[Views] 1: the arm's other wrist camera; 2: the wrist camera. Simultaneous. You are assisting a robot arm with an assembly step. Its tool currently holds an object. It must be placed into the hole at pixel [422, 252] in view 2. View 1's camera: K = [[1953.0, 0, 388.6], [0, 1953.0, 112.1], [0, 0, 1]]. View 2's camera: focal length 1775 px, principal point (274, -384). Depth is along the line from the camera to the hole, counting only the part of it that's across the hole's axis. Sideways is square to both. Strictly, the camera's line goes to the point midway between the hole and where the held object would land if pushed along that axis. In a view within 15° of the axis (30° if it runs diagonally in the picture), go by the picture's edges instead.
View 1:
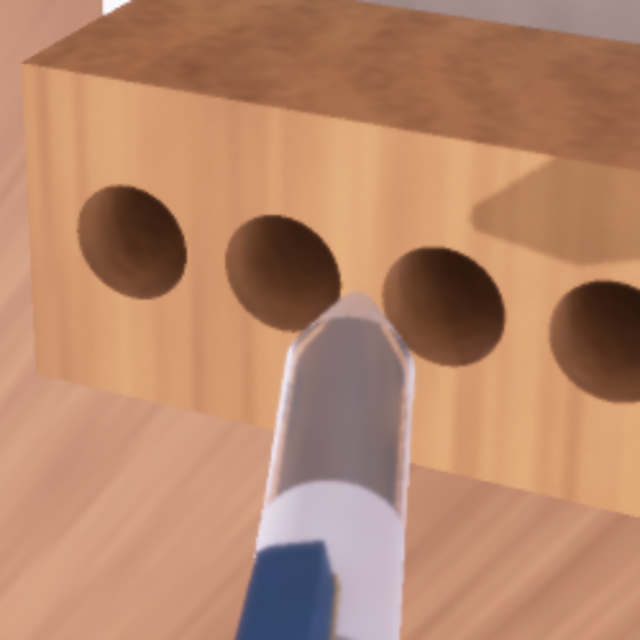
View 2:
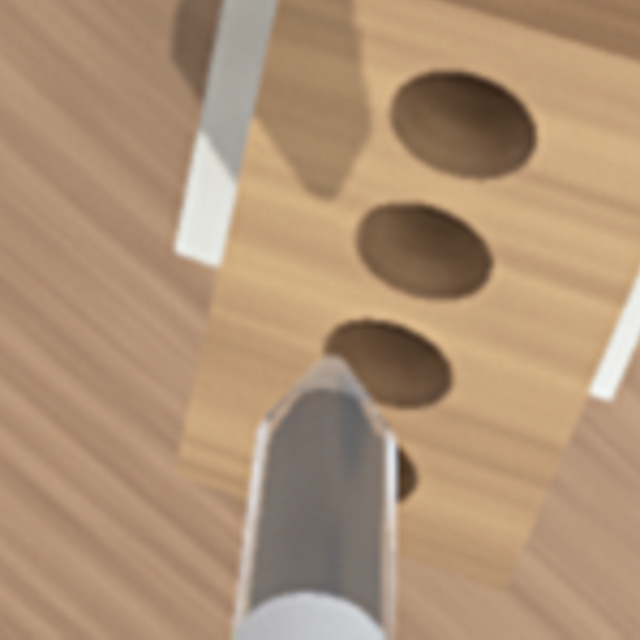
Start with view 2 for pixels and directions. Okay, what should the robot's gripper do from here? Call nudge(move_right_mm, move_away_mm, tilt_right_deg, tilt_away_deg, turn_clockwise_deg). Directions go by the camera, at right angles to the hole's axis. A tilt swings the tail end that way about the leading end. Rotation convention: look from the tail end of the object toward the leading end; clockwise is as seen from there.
nudge(4.9, -4.0, -8, 19, 0)
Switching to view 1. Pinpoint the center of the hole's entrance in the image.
(443, 307)
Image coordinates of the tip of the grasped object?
(357, 303)
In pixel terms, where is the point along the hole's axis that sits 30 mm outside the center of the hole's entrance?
(312, 463)
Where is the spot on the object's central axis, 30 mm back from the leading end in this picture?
(332, 530)
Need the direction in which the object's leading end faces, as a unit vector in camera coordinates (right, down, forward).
[0.05, -0.49, 0.87]
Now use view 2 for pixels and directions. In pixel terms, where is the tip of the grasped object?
(331, 370)
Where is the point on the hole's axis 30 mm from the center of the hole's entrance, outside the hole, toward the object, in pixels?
(341, 574)
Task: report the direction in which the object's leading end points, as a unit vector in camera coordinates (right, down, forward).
[0.08, -0.22, 0.97]
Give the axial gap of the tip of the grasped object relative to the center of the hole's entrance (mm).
11.2 mm
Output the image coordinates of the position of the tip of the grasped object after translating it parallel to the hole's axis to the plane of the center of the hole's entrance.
(361, 263)
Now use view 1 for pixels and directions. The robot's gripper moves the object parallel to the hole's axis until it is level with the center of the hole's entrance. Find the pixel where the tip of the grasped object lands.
(403, 253)
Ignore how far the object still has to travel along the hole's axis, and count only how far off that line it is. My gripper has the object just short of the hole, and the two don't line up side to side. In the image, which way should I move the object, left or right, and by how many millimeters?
Right, 6.1 mm
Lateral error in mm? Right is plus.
-6.1 mm
